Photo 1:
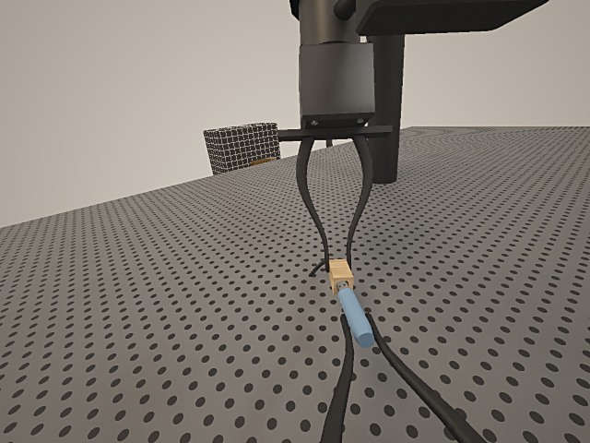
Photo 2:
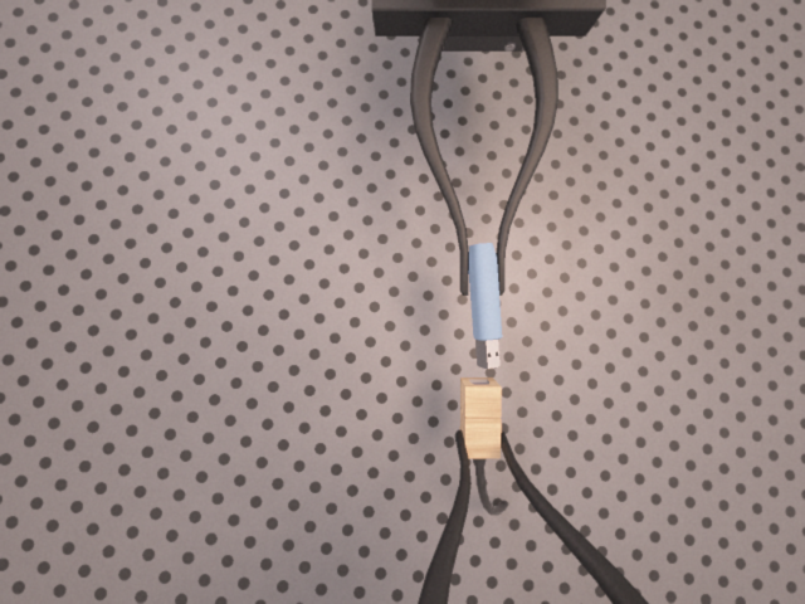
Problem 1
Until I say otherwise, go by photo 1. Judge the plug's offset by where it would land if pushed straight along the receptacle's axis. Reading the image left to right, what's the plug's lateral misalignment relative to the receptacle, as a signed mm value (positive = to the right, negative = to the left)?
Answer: -1.2 mm

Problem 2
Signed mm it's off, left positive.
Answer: 1.2 mm

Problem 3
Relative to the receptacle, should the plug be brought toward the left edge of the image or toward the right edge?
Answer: It should be brought toward the right edge.

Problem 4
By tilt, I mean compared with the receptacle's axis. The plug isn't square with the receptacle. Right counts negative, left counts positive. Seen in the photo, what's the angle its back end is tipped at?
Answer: -4°

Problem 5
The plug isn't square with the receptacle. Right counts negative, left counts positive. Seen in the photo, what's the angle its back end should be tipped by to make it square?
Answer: 4°

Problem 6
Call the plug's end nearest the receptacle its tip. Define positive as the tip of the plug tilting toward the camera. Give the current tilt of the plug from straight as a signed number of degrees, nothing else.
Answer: 2

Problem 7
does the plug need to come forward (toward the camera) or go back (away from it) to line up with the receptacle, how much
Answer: back, 6.2 mm

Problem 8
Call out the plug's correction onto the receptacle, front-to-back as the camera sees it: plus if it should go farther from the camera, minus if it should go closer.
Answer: +6.2 mm

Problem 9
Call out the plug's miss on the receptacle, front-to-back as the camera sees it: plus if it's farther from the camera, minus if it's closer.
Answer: -6.2 mm

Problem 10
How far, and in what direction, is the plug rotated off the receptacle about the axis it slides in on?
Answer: 16 degrees counterclockwise
